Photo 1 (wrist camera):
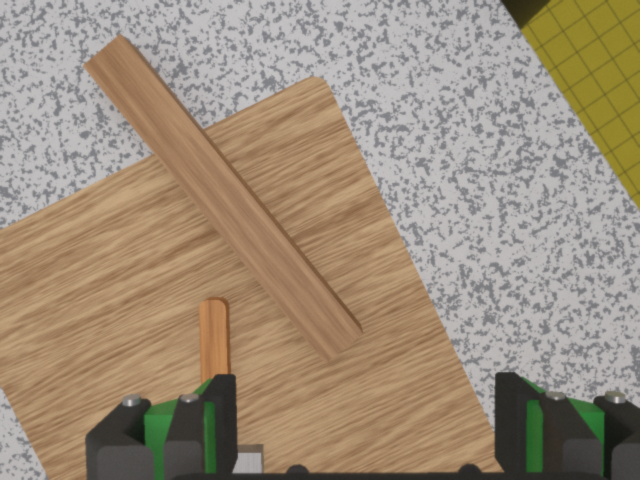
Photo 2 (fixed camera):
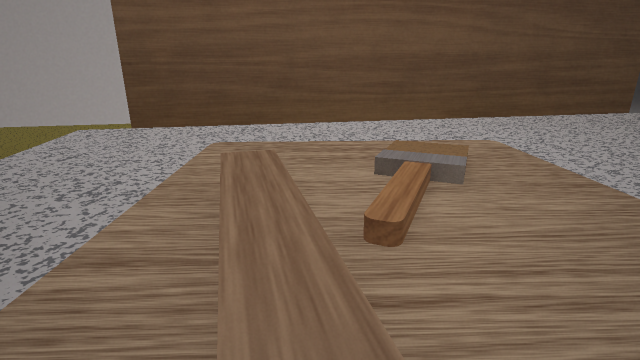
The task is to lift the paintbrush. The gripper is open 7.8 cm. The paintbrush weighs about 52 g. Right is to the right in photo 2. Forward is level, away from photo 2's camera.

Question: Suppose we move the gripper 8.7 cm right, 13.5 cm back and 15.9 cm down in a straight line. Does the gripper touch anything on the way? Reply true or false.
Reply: false
